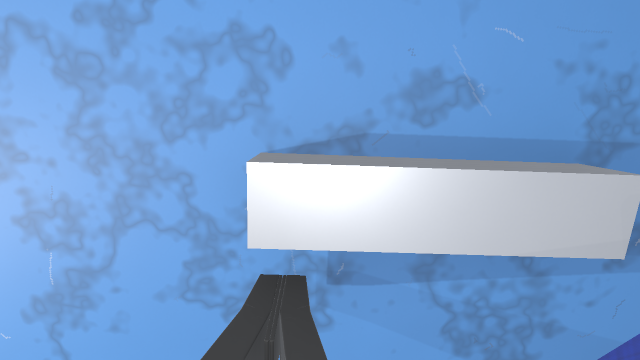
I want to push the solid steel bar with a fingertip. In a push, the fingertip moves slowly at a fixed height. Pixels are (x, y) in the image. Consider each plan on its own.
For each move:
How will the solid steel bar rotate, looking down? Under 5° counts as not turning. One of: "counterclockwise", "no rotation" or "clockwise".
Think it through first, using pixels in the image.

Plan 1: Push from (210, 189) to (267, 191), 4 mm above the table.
Center of mass: (429, 201)
The line of the push goes through the center of mass.
That leaves almost no lever to turn it.
Answer: no rotation

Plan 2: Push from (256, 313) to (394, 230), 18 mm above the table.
Center of mass: (429, 201)
Looking along the push, its line passes 1 mm left of the center of mass.
The fingertip meets that side 55° from head-on, so it slides along it, and the force ends up left of the center of mass.
That turns it clockwise.
Answer: clockwise

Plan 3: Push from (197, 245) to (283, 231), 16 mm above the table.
Center of mass: (429, 201)
The line of the push goes through the center of mass.
That leaves almost no lever to turn it.
Answer: no rotation

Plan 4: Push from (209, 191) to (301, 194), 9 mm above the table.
Center of mass: (429, 201)
The line of the push goes through the center of mass.
That leaves almost no lever to turn it.
Answer: no rotation

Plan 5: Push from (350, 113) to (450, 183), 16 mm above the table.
Center of mass: (429, 201)
Looking along the push, its line passes 9 mm left of the center of mass.
The fingertip meets that side 58° from head-on, so it slides along it, and the force ends up near the center of mass.
Answer: no rotation
